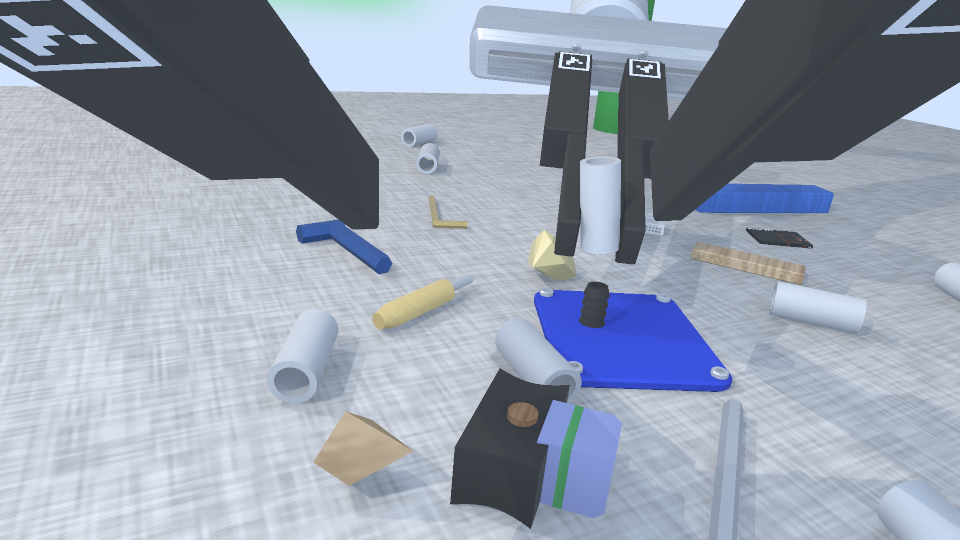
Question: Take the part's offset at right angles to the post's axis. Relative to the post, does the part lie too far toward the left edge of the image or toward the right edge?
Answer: It lies too far toward the left edge.
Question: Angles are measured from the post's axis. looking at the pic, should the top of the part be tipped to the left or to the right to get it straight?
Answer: right
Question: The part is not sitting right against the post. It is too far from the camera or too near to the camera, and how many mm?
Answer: Too far from the camera, by 9 mm.
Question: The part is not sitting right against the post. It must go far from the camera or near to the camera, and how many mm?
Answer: Near to the camera, by 9 mm.
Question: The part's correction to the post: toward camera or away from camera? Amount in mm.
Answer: Toward camera, 9 mm.
